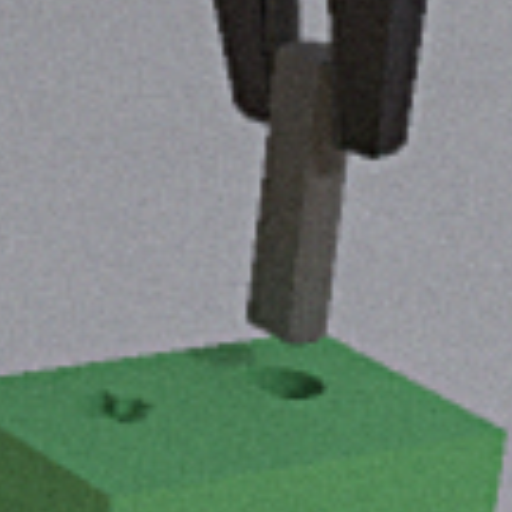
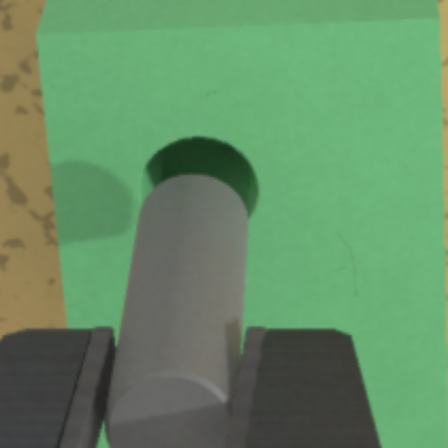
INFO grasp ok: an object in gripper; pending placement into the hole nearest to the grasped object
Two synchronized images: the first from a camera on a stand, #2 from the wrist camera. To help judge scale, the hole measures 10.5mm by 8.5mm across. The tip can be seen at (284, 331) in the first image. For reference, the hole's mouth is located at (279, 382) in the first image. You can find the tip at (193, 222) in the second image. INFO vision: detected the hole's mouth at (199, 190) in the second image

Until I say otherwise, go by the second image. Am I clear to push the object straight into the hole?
Yes. It's lined up and straight, so push it straight in.
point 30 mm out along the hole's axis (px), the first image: (310, 134)
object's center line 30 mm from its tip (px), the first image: (314, 81)
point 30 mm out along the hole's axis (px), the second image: (183, 360)
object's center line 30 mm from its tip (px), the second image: (173, 404)
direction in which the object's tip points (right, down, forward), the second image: [-0.09, -0.40, 0.91]
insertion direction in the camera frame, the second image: [-0.10, -0.40, 0.91]
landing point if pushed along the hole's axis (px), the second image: (196, 190)
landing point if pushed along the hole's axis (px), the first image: (278, 381)
